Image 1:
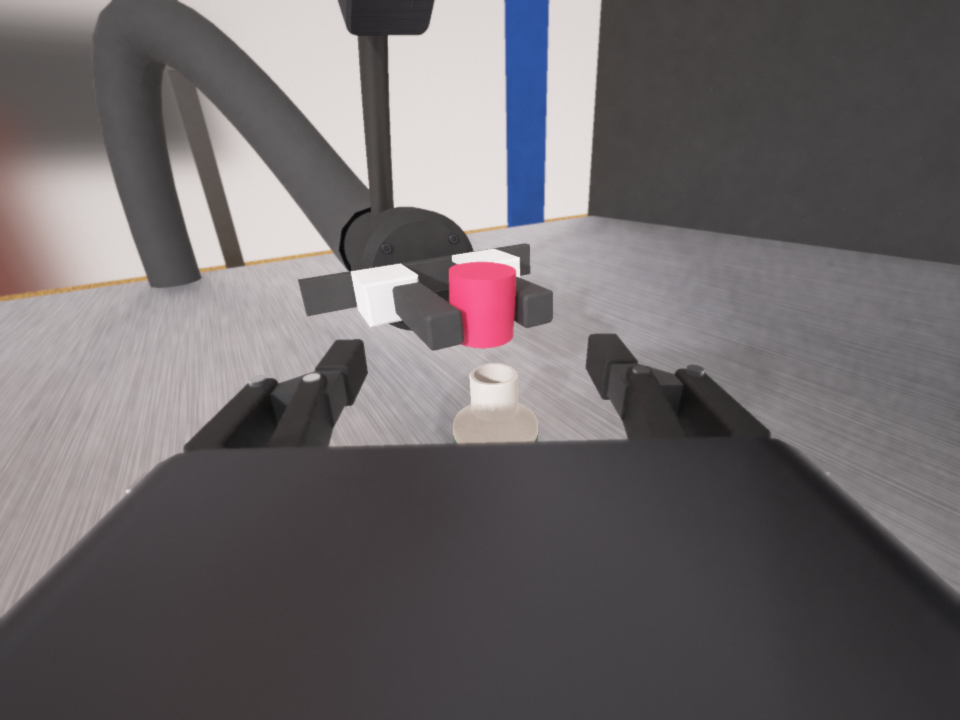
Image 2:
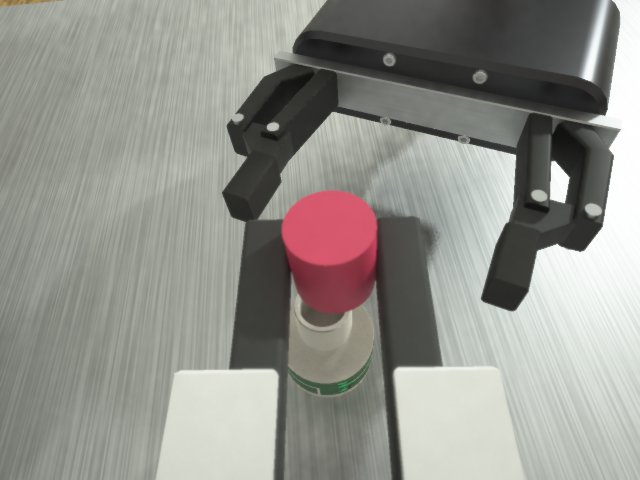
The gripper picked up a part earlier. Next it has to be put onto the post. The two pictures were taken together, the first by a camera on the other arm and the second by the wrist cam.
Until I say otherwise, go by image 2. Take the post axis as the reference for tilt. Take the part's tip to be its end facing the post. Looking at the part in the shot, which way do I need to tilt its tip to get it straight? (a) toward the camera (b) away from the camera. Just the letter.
b
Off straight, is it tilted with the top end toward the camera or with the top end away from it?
Top away
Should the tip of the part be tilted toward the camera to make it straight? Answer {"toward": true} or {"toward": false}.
{"toward": false}
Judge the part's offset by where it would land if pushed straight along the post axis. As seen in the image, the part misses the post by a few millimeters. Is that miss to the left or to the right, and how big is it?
To the right, 4.4 mm
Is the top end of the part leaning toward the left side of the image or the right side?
Left side
